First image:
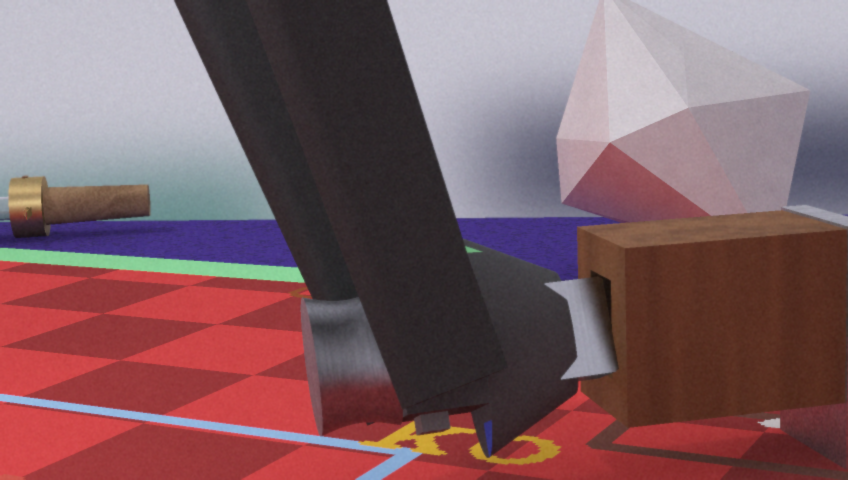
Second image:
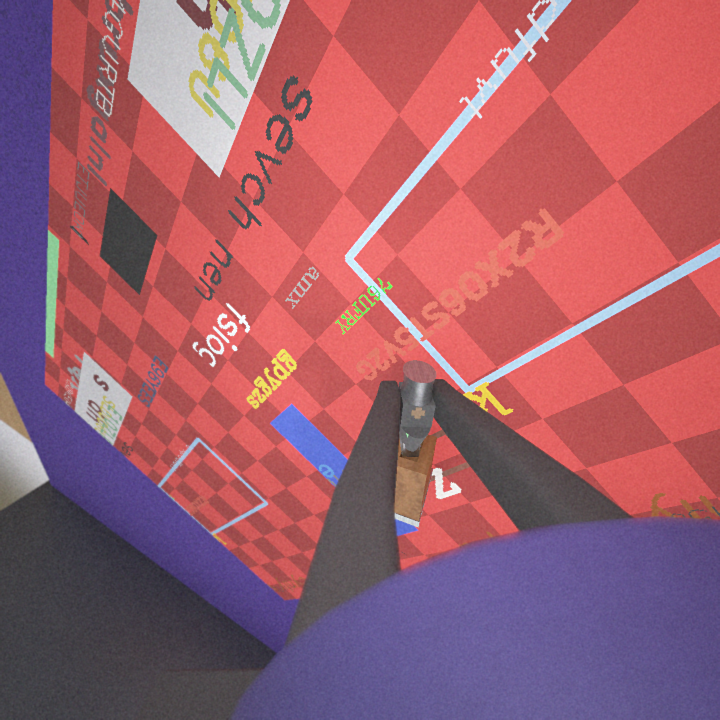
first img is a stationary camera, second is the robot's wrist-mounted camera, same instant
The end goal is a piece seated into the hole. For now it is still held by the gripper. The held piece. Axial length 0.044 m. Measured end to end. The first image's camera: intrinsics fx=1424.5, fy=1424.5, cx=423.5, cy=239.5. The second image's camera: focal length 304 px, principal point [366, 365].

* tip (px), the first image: [603, 327]
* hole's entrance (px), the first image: [601, 323]
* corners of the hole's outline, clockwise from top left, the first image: [590, 269], [610, 280], [612, 379], [592, 364]
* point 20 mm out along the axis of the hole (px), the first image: [473, 336]
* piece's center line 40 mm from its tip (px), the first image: [339, 362]
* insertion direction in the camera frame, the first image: [0.97, -0.08, 0.22]
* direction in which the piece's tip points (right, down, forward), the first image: [0.97, -0.12, 0.20]
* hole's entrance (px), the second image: [412, 448]
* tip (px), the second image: [408, 446]
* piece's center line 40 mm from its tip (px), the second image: [418, 379]
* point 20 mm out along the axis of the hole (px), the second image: [416, 417]
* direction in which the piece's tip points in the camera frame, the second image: [-0.04, 0.88, 0.48]
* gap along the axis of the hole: 0 mm
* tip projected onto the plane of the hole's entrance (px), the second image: [408, 447]
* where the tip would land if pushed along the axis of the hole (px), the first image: [606, 327]

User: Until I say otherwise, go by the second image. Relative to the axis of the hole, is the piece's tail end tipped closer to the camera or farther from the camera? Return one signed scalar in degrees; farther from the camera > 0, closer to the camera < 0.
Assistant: 2

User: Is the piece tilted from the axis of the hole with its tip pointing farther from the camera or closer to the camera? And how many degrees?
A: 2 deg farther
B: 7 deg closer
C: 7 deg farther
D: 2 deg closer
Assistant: D

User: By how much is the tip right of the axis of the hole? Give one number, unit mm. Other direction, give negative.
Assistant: -2

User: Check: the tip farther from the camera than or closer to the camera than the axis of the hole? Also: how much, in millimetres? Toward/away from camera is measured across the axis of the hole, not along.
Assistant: 0 mm

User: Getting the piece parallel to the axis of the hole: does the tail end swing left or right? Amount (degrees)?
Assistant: left, 1 deg

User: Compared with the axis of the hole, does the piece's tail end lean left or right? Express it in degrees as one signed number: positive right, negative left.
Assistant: 1

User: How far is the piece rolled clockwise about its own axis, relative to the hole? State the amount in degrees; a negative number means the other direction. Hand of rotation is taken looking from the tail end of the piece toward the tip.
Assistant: -22

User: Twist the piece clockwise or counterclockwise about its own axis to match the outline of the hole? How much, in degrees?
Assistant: clockwise, 22 deg
